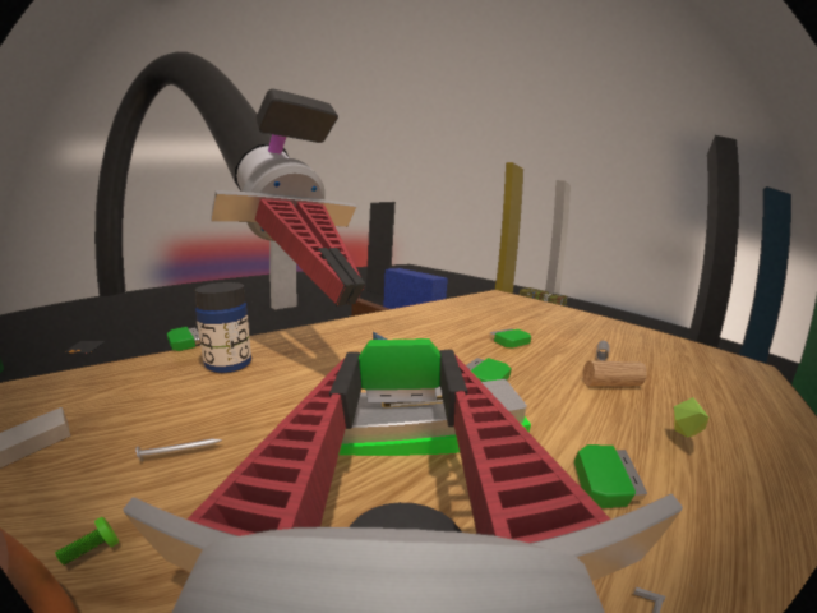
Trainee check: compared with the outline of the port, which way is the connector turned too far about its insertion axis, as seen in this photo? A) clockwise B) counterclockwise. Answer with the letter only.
A

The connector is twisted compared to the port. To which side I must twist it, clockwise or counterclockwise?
Counterclockwise

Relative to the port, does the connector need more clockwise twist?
No.

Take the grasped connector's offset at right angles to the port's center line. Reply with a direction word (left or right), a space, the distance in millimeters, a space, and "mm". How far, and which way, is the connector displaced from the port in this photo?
left 7.9 mm

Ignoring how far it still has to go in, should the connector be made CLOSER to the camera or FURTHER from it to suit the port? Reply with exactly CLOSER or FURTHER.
FURTHER

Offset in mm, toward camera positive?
2.0 mm
